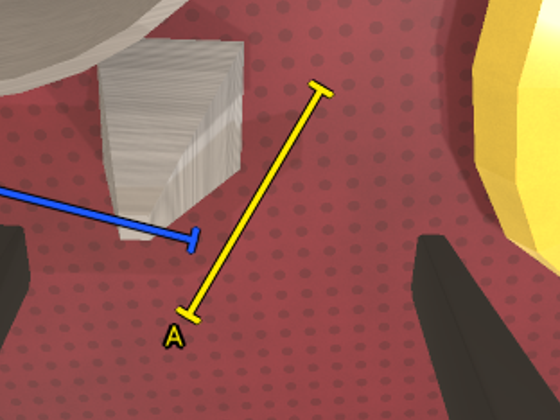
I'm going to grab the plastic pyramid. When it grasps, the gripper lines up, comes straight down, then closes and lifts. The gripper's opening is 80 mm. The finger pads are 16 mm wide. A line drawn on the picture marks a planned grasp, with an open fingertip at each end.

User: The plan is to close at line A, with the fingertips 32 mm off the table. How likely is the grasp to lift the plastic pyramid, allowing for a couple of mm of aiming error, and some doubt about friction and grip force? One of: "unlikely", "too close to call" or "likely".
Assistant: unlikely
